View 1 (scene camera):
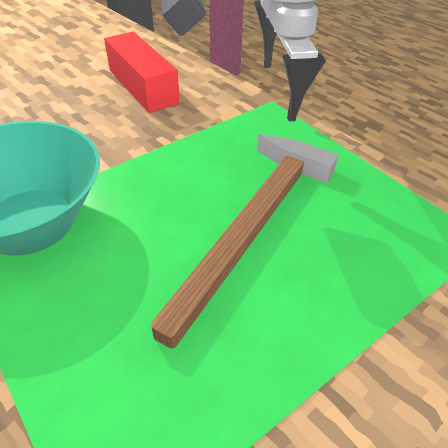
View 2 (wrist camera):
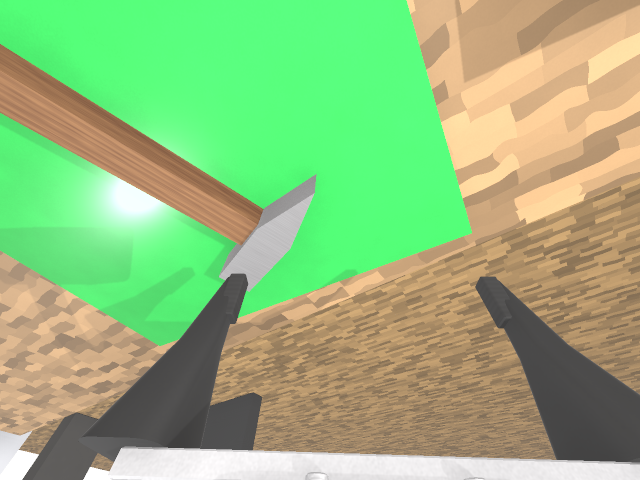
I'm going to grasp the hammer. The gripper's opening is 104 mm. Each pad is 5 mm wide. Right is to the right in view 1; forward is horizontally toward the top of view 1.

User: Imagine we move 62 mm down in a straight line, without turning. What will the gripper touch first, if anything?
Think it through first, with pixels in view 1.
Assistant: Path of the gripper's tip: [278, 91] to [272, 138]
Height above the table: 61 mm to -1 mm
After 38 mm, a finger hits the hammer at [290, 151].
Answer: The hammer
